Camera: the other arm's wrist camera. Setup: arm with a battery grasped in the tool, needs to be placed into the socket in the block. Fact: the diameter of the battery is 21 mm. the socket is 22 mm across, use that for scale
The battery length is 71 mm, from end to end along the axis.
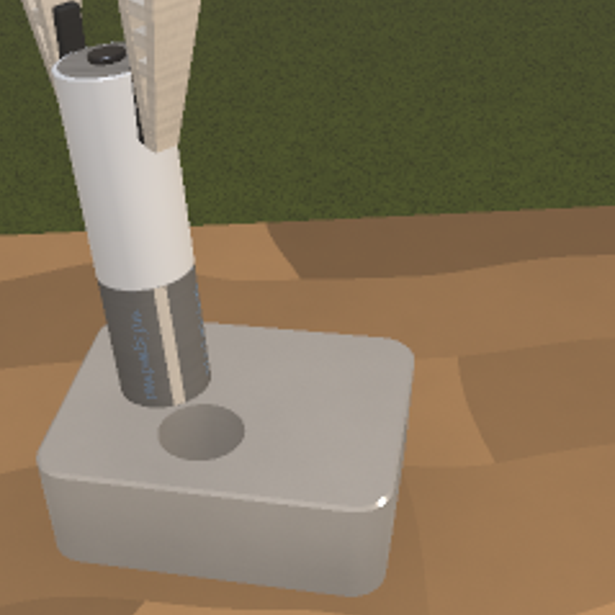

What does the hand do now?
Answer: Swing the battery's upper end 3° right and 5° towards the camera, pivoting on its tip. Shift the battery 7.3 mm right and 6.4 mm away from the camera. Then guide it straight in.
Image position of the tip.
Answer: (166, 382)
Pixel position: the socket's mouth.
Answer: (201, 431)
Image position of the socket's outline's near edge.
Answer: (204, 460)
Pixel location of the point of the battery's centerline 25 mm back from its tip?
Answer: (148, 283)
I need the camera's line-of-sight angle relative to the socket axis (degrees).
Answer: 50
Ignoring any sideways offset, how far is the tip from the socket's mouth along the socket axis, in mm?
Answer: 20.7 mm
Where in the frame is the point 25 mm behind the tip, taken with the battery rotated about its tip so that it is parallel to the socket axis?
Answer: (155, 287)
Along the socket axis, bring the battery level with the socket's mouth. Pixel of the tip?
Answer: (173, 451)
